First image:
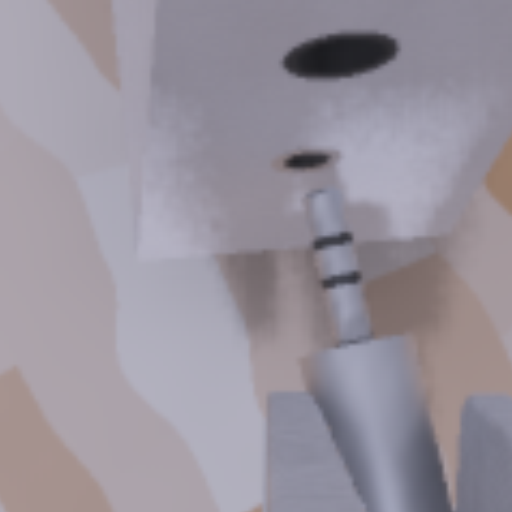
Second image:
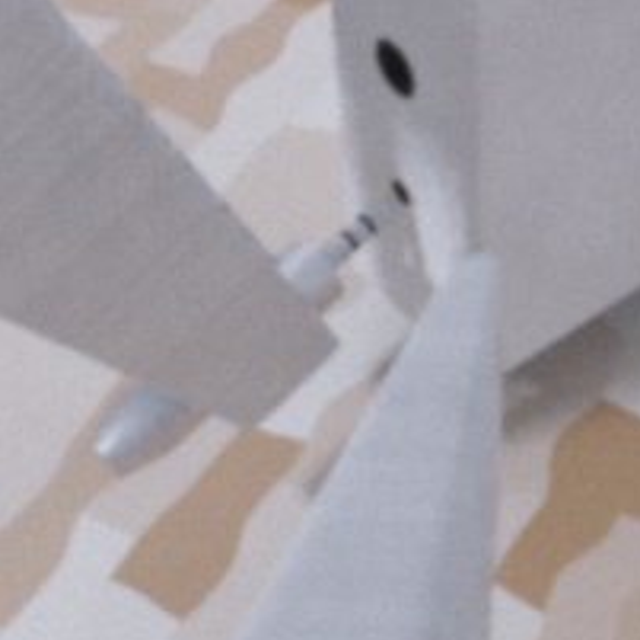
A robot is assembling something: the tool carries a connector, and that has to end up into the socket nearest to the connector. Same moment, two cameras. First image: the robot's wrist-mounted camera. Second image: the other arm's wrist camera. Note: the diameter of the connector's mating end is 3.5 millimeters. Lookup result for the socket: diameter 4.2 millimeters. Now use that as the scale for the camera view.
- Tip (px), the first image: (321, 190)
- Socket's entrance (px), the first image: (306, 160)
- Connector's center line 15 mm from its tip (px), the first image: (358, 357)
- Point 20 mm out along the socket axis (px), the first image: (334, 380)
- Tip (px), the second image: (389, 205)
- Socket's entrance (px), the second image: (401, 192)
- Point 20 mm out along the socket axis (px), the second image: (286, 257)
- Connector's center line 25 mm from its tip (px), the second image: (260, 319)
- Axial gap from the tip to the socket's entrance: 3 mm
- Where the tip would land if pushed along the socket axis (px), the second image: (405, 195)
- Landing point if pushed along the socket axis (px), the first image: (317, 159)

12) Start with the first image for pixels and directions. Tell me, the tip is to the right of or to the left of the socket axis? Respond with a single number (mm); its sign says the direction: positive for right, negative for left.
1

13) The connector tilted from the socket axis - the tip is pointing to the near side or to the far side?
Near side

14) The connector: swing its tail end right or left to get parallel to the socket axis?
Left

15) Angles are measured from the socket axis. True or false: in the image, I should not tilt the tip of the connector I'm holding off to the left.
True
